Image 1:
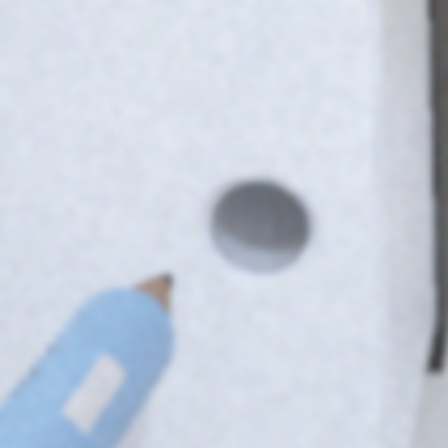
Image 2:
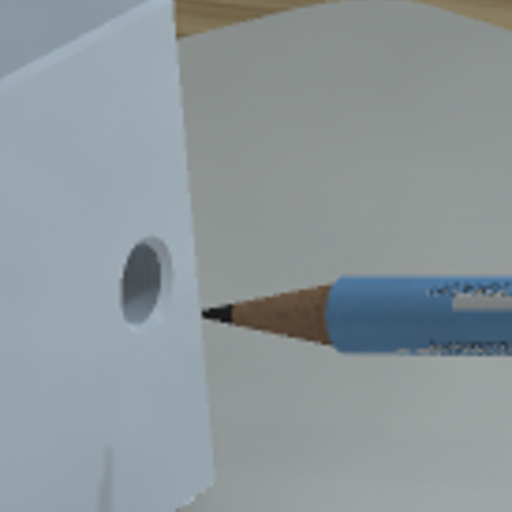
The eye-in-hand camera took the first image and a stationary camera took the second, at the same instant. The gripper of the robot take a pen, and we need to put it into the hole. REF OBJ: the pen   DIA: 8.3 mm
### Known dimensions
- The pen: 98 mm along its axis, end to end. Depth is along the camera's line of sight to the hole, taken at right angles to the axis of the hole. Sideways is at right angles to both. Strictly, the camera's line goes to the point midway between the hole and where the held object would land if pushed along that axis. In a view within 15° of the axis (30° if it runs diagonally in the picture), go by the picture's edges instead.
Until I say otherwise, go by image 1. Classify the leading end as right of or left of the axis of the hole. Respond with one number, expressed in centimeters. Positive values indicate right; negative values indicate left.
-0.5
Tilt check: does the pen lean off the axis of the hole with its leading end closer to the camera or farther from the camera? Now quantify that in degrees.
6 deg farther
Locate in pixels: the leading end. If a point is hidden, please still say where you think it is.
[167, 276]
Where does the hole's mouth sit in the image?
[258, 232]
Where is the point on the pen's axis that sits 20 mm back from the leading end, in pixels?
[114, 349]
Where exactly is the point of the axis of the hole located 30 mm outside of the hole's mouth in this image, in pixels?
[197, 376]
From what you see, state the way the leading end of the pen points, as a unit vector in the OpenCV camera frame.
[0.00, -0.16, 0.99]
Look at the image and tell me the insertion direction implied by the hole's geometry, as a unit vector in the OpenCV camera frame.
[0.00, -0.27, 0.96]
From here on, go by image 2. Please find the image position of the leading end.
[203, 314]
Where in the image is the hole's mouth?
[147, 285]
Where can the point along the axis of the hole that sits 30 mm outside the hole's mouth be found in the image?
[391, 316]
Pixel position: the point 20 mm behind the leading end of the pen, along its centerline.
[366, 315]
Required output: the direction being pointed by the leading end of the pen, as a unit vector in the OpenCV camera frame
[-0.87, -0.01, 0.49]
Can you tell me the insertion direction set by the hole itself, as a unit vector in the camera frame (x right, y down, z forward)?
[-0.88, -0.12, 0.45]
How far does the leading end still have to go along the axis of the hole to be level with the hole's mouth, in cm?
1.0 cm
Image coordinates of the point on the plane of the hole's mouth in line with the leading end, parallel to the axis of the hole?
[118, 303]
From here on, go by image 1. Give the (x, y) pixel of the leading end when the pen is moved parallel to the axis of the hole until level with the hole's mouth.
[190, 231]
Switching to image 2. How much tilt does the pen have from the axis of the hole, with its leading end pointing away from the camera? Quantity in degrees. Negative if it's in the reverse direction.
+3
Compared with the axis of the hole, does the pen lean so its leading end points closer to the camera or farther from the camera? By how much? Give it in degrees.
3 deg farther
